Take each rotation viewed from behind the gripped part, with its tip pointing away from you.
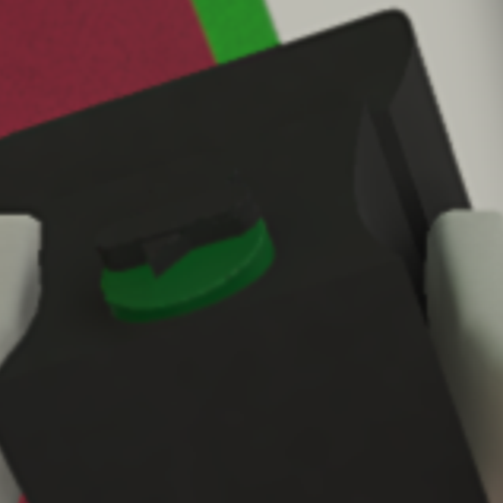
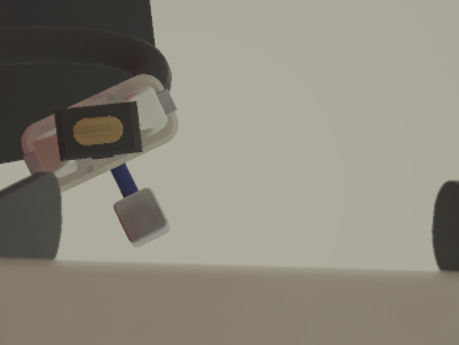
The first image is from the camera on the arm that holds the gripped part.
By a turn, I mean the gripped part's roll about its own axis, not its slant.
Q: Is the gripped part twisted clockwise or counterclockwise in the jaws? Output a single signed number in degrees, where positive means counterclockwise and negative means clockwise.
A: 19.0

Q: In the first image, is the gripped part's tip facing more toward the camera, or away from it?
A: away

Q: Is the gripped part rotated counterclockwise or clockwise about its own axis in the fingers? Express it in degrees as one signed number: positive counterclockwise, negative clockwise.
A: 19.0
